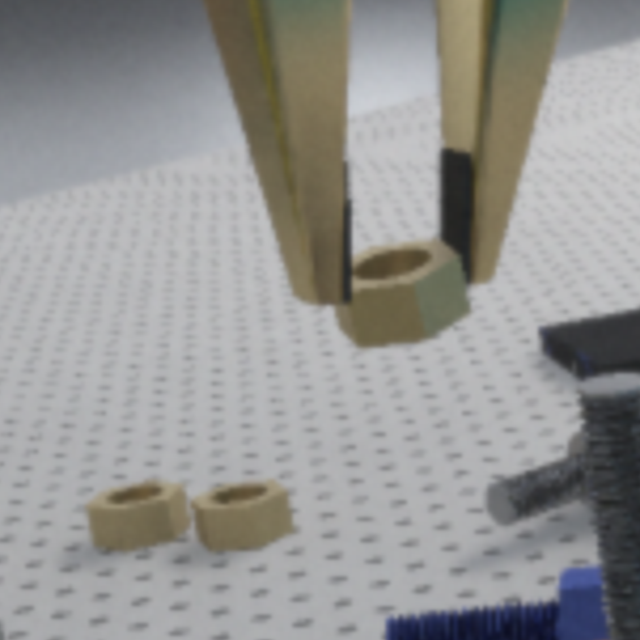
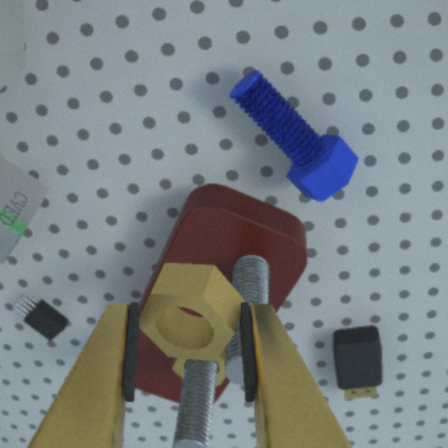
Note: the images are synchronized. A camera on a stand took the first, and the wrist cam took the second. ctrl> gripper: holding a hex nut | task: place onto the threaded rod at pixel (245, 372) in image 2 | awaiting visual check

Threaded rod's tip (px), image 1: (612, 382)
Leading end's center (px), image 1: (405, 322)
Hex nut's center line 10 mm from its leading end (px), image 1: (391, 265)
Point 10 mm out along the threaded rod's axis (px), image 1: (604, 320)
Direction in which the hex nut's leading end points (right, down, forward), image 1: [0.15, 0.90, 0.40]
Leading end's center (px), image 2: (196, 296)
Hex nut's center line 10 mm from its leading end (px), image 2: (184, 328)
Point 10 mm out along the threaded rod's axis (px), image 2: (243, 400)
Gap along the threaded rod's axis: 9.8 mm
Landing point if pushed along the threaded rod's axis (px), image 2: (201, 269)
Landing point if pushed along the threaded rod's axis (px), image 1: (414, 381)

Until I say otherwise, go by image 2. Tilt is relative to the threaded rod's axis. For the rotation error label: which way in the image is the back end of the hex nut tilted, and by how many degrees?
Left, 9°

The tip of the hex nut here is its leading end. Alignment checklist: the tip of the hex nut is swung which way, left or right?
right

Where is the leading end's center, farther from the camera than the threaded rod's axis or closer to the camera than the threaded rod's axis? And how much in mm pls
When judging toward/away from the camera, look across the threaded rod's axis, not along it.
33.5 mm closer

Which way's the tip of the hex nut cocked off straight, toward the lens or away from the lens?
Toward

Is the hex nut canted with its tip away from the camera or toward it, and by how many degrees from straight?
Tip toward the camera, 5°
